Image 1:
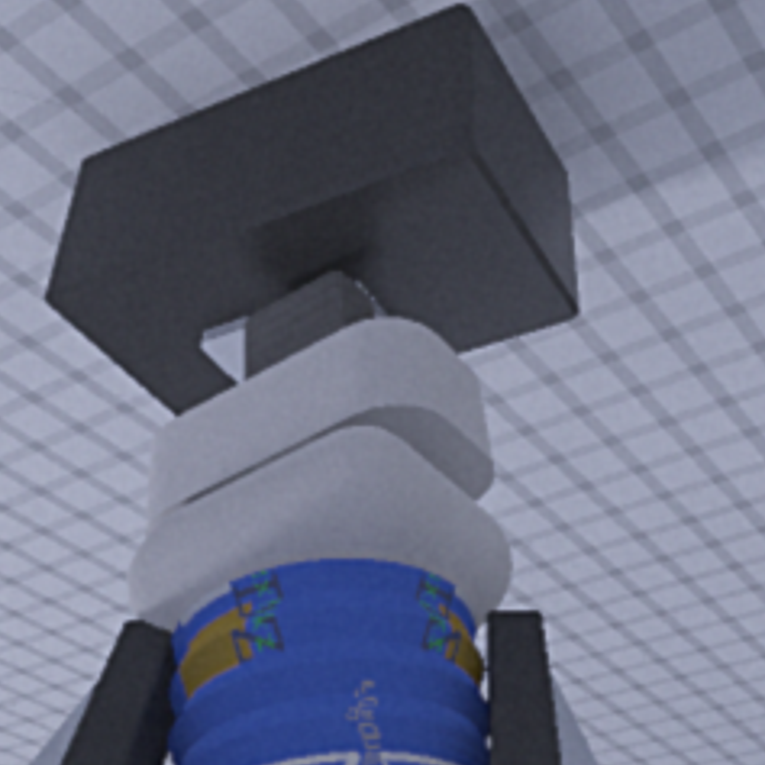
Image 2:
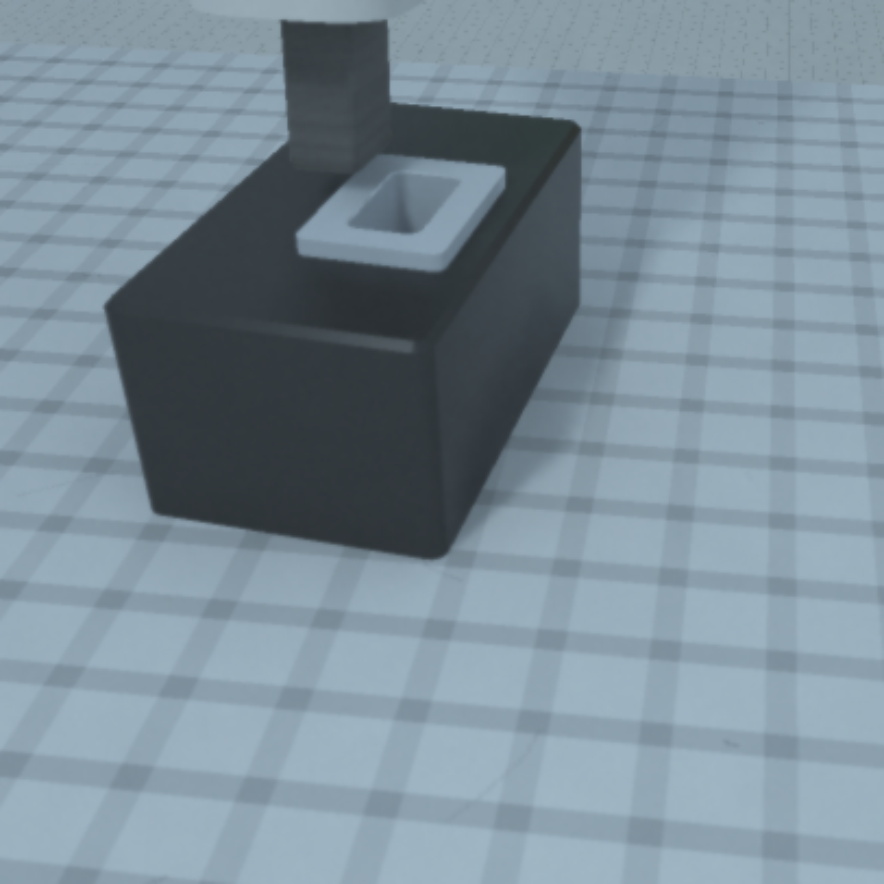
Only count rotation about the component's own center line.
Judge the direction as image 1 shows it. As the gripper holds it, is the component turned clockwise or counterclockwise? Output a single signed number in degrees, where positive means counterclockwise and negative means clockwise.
31
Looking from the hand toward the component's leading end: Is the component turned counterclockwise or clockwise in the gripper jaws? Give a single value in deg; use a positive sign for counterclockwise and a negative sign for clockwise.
31
